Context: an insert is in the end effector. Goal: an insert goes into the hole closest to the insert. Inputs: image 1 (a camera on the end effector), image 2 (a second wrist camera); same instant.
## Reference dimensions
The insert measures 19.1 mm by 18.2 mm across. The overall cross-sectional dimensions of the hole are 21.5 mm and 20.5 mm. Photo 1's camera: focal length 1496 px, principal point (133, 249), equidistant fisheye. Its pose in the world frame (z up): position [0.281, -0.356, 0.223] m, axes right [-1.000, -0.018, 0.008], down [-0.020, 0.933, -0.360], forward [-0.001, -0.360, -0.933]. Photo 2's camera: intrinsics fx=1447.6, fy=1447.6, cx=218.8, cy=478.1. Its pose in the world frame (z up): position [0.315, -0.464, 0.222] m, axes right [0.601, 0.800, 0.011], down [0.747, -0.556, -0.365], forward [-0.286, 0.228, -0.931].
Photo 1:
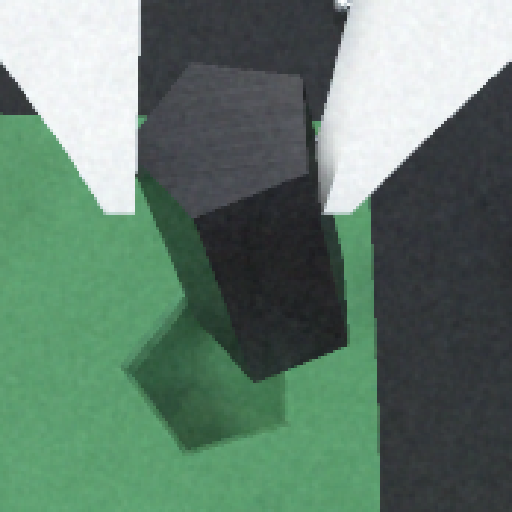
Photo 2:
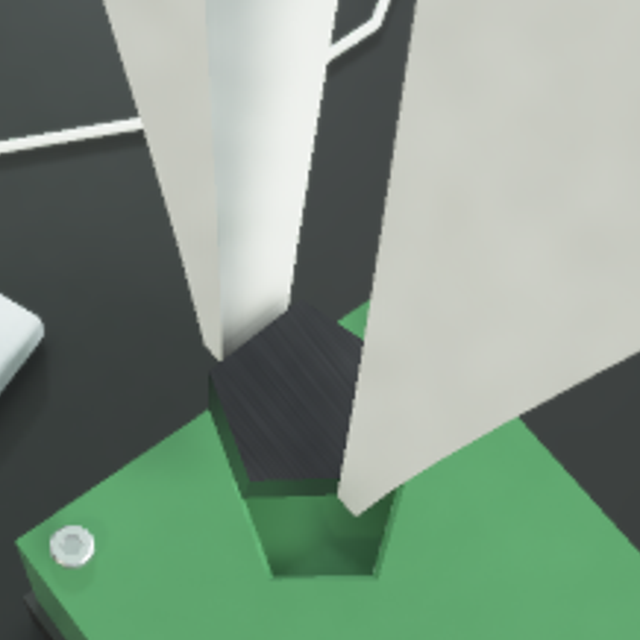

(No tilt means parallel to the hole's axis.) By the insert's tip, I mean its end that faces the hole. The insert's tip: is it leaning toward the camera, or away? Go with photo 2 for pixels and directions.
away

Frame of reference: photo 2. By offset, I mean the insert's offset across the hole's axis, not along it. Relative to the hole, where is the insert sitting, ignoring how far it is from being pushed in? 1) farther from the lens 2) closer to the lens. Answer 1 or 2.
1

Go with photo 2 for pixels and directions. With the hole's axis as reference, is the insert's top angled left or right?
Right

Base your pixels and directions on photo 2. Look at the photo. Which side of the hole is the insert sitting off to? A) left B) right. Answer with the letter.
A

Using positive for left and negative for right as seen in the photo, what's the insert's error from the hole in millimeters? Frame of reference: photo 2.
+6.1 mm
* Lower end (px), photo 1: (277, 308)
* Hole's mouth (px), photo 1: (215, 367)
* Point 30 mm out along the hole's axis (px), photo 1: (231, 289)
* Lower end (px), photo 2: (286, 431)
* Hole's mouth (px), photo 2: (320, 509)
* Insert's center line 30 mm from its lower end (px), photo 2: (302, 404)
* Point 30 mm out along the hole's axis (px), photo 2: (340, 419)
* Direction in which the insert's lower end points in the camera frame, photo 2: [-0.01, 0.06, 1.00]
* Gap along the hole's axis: 17.8 mm
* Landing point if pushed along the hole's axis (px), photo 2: (279, 483)
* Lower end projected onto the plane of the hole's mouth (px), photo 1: (264, 352)

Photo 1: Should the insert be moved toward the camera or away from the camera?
toward the camera

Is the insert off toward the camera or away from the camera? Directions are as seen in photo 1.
away from the camera
